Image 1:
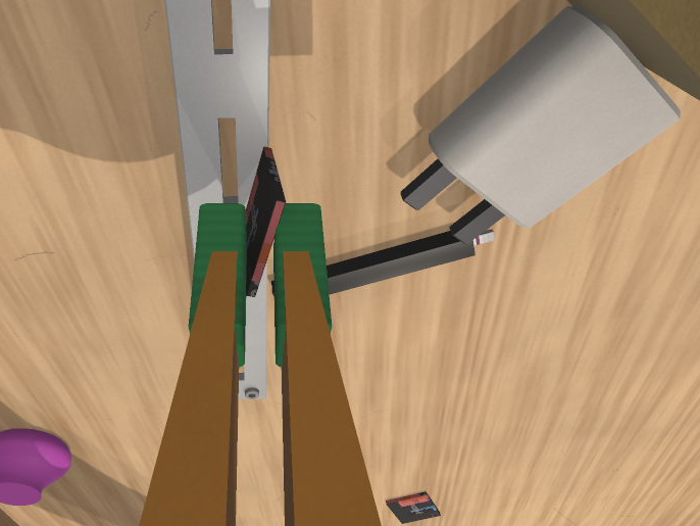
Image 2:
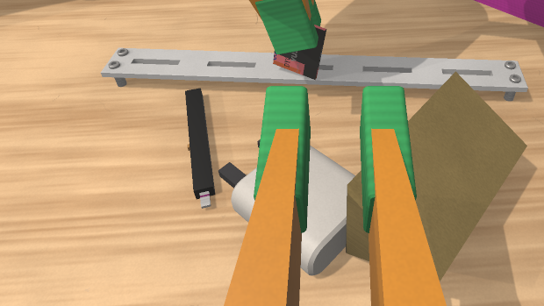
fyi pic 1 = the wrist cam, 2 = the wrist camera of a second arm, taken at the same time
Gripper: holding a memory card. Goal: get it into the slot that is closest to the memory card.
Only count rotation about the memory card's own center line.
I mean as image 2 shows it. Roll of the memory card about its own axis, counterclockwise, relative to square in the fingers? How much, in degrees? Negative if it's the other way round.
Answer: -15

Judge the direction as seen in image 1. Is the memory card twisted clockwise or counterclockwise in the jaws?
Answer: clockwise

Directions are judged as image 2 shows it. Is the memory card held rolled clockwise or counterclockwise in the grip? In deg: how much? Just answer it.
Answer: clockwise, 15°

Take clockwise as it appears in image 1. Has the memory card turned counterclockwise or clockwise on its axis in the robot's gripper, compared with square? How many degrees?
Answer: clockwise, 15°
